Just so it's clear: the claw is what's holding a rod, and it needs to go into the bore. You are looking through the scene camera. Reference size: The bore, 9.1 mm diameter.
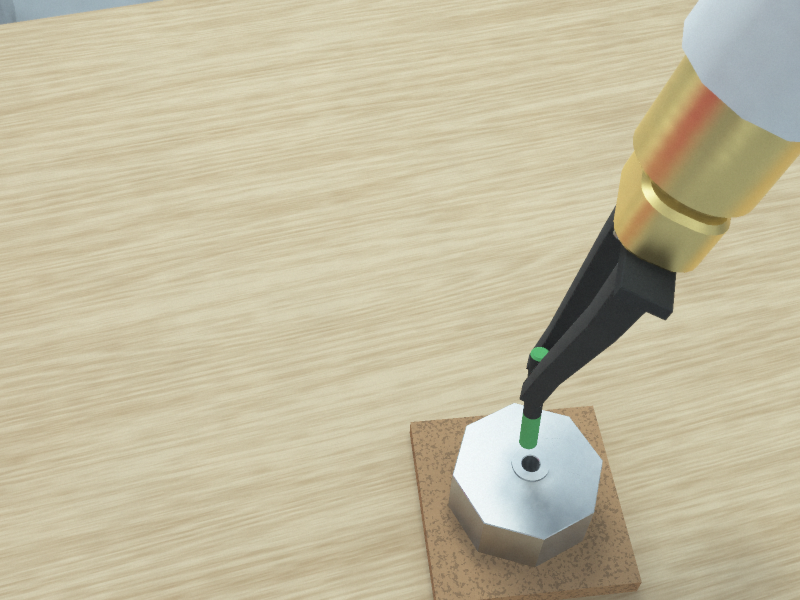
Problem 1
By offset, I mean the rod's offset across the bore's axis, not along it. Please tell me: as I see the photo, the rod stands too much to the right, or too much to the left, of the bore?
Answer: Too much to the left
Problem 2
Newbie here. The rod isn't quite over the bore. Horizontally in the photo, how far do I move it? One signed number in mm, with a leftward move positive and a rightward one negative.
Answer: -3.9 mm
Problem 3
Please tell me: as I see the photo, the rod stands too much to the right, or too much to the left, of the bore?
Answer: Too much to the left
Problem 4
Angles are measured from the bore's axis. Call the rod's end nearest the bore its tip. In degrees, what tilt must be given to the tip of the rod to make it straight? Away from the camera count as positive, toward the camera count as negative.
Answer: +7°
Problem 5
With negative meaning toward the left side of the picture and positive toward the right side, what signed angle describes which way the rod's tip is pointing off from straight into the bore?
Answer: +4°
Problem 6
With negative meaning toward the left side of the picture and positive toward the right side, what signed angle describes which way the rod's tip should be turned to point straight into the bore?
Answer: -4°
